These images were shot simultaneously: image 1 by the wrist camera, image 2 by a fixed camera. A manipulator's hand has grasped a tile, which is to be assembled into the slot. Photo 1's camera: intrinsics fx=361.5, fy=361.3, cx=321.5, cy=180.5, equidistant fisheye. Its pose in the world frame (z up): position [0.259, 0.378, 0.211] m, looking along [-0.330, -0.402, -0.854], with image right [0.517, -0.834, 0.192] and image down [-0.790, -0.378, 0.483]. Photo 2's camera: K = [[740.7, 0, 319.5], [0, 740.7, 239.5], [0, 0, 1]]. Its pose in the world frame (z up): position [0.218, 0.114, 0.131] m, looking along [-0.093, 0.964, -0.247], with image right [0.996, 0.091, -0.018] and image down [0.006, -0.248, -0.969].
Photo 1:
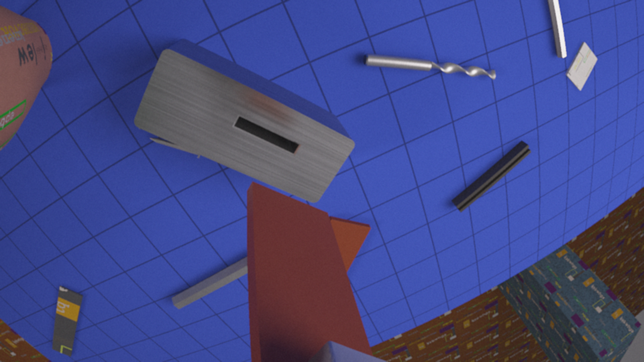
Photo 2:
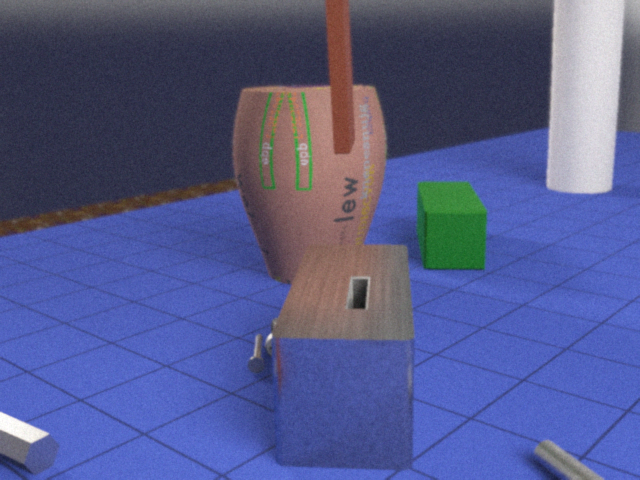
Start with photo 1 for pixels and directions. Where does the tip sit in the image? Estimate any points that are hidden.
[288, 202]

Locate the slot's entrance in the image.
[267, 135]

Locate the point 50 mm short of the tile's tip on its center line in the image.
[308, 314]

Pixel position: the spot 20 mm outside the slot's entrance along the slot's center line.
[270, 153]

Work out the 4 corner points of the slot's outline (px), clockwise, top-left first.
[239, 116], [299, 145], [293, 154], [233, 126]

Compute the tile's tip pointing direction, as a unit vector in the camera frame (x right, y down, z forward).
[-0.17, -0.52, 0.84]

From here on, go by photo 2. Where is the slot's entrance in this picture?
[358, 291]

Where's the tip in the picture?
[345, 146]

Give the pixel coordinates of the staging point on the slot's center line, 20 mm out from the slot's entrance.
[358, 231]

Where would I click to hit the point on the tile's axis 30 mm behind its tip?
[339, 42]

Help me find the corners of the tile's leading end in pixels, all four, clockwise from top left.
[341, 141], [355, 140], [350, 153], [334, 154]

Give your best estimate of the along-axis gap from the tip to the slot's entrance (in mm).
47.4 mm

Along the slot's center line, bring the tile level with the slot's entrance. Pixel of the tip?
[346, 298]

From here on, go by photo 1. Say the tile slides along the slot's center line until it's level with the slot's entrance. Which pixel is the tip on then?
[277, 148]

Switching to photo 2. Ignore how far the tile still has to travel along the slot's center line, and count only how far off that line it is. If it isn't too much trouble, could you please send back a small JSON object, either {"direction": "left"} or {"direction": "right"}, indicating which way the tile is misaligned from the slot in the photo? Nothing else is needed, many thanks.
{"direction": "left"}

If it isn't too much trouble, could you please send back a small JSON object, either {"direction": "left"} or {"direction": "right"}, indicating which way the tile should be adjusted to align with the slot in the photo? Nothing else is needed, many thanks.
{"direction": "right"}

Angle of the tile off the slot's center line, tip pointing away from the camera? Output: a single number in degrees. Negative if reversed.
0

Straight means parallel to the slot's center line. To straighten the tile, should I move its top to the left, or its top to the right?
Top to the right

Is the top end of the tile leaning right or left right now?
Left

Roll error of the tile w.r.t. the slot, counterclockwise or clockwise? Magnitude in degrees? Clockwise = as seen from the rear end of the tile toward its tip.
0°

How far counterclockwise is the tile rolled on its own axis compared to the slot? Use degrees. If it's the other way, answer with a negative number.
0

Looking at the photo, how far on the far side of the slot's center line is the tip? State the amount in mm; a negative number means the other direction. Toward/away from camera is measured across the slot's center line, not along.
-7.0
